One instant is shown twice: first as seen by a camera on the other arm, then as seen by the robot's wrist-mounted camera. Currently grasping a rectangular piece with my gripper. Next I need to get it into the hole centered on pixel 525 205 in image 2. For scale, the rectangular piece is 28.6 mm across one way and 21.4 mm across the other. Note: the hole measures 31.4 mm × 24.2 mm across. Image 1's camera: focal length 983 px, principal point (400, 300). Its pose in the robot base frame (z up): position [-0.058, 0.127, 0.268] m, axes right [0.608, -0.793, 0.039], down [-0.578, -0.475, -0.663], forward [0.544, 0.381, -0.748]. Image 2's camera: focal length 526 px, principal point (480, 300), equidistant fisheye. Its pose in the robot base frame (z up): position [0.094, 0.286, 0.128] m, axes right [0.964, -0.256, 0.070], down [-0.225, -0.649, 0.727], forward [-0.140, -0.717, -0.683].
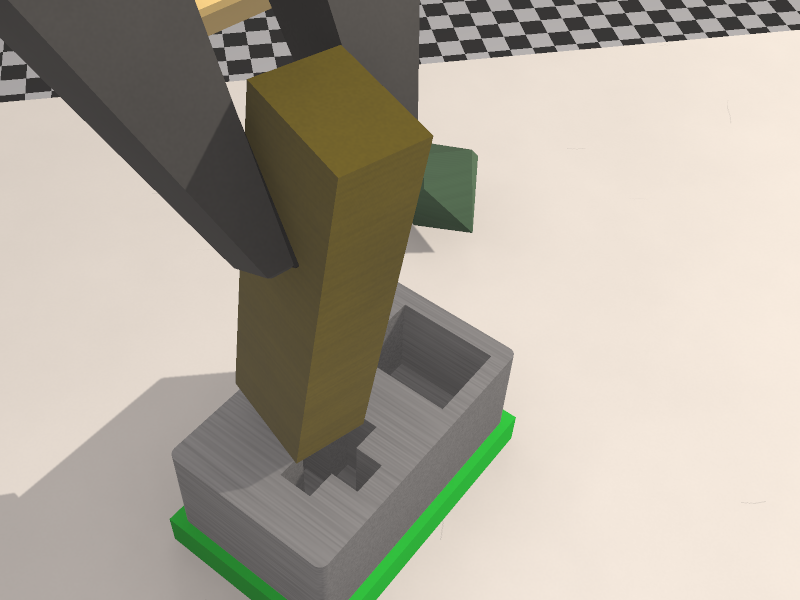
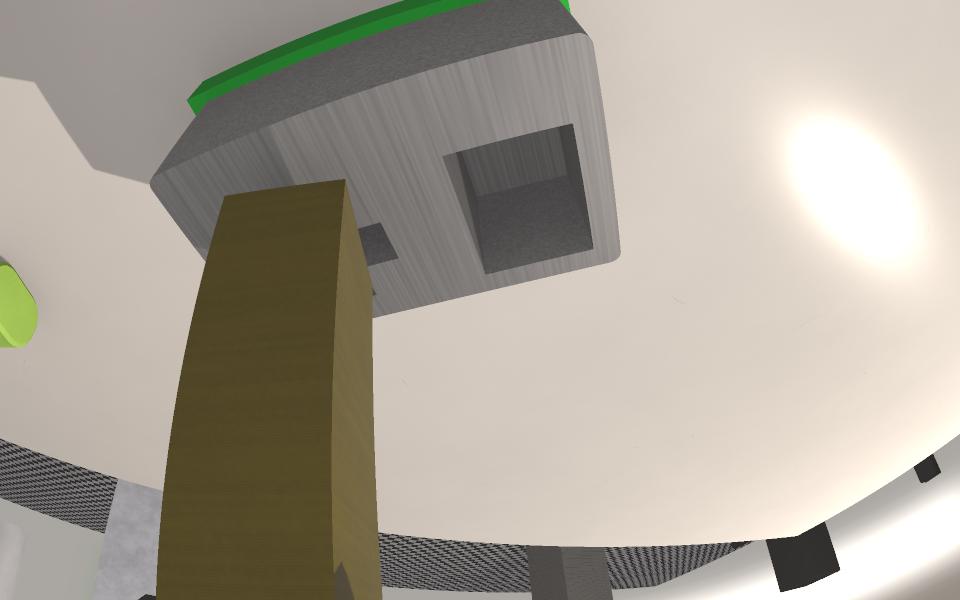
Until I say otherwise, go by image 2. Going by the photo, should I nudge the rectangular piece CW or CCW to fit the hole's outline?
Nudge it 14° CCW.
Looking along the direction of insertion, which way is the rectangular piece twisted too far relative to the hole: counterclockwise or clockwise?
clockwise
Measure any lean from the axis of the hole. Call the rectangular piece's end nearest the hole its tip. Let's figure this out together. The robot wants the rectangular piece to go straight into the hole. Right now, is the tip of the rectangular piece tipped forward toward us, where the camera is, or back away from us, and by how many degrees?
Forward toward us, 7 degrees.
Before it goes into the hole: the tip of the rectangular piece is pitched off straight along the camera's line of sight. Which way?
Toward the lens
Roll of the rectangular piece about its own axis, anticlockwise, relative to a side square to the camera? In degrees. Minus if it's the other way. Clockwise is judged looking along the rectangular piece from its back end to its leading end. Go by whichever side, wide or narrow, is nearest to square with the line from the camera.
20
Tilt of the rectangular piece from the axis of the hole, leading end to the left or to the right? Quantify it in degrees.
3 deg left
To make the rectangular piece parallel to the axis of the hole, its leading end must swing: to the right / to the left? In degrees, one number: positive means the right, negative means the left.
3
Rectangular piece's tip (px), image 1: (299, 403)
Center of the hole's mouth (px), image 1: (423, 354)
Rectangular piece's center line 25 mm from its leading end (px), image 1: (306, 350)
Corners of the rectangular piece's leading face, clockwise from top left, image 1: (235, 383), (301, 347), (363, 423), (296, 463)
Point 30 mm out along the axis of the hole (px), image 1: (429, 284)
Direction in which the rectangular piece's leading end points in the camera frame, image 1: [-0.15, 0.60, 0.78]
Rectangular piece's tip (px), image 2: (303, 244)
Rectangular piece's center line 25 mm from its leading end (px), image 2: (291, 363)
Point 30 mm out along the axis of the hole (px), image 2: (550, 321)
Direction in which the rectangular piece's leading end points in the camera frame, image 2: [-0.12, -0.80, 0.58]
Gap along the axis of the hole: 9.3 mm
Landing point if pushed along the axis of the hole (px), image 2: (312, 213)
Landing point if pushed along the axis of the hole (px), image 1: (300, 423)
